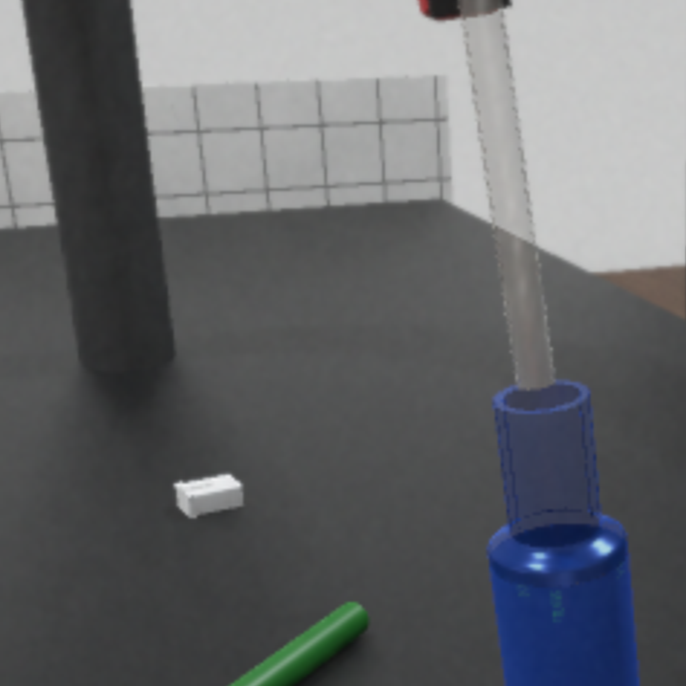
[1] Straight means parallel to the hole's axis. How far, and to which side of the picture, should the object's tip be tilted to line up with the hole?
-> 2.0° to the left

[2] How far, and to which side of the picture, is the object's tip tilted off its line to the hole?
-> 2.0° to the right
